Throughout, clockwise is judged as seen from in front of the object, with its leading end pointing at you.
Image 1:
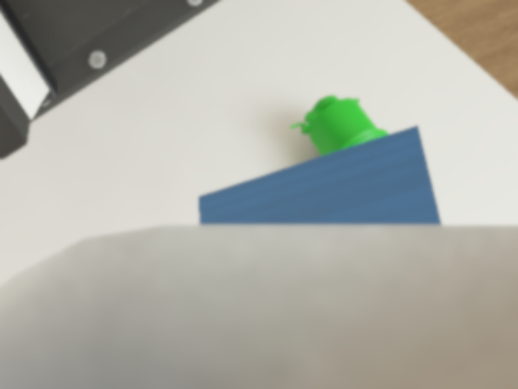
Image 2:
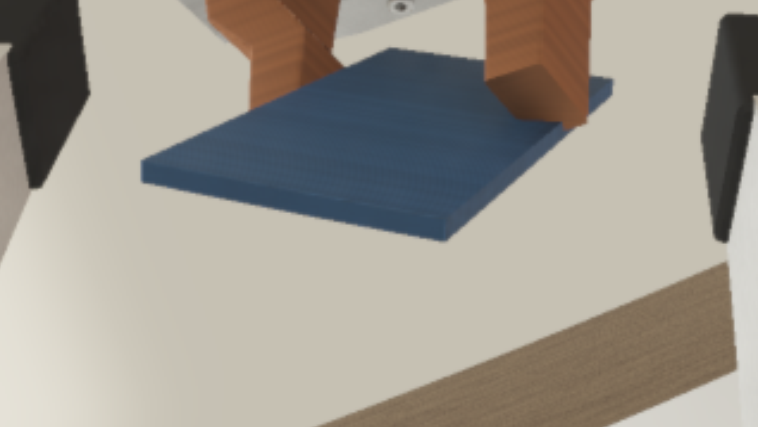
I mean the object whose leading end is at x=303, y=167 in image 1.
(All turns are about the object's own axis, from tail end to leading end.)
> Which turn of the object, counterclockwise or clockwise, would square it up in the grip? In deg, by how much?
25 degrees counterclockwise
